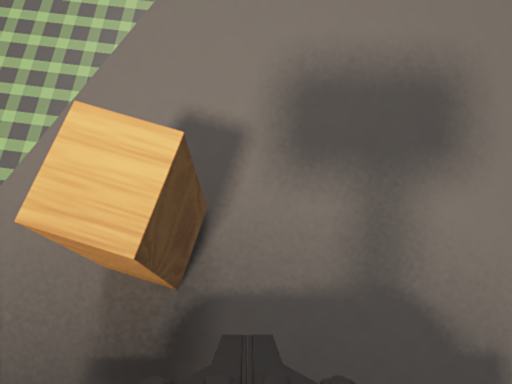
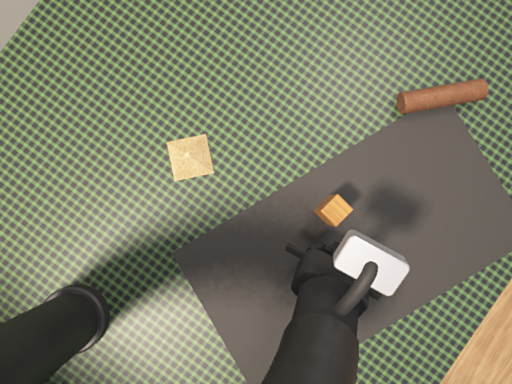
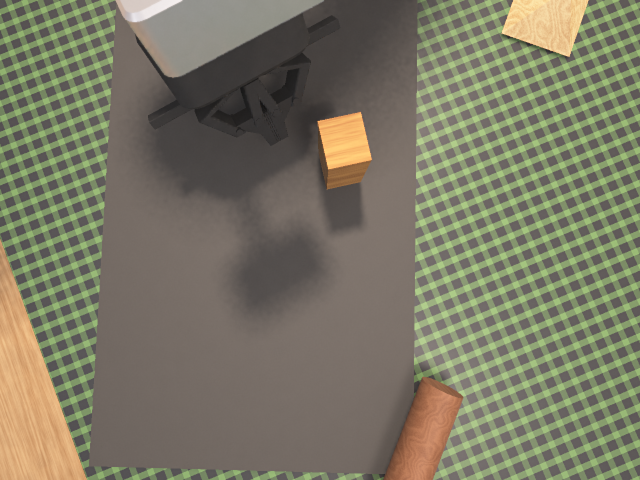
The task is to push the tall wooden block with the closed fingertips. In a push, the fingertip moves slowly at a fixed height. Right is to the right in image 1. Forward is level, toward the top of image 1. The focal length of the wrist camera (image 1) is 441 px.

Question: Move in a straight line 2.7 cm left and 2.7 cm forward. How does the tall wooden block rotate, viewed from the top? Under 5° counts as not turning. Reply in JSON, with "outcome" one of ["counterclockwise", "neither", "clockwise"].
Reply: {"outcome": "clockwise"}

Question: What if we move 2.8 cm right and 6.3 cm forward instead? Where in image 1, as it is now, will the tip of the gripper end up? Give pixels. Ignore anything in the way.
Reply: (333, 156)
